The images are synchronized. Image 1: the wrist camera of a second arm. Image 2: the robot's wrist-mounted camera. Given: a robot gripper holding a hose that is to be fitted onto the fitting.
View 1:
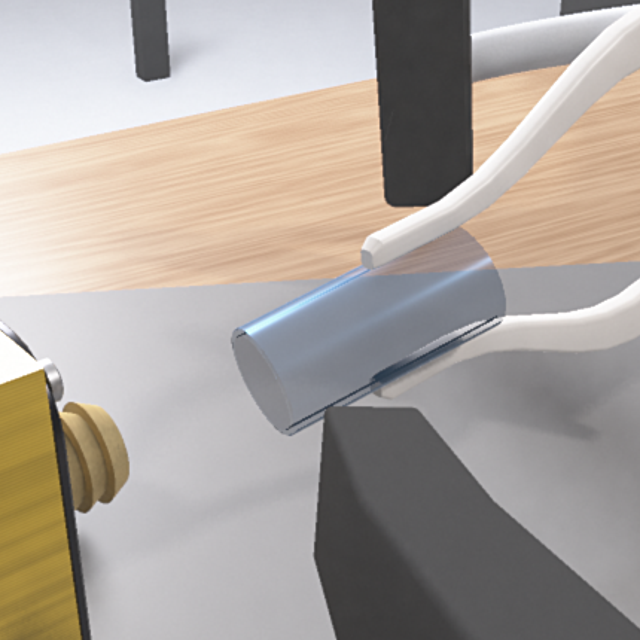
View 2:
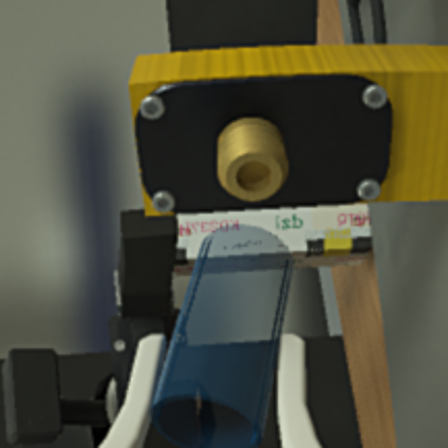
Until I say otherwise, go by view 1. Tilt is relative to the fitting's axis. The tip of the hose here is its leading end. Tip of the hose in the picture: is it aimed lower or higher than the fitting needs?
lower
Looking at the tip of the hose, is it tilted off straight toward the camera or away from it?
Away
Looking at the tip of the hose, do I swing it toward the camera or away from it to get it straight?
Toward
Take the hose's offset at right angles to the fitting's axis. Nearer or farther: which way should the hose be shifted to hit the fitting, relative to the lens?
Farther
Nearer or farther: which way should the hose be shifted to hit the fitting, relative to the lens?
Farther
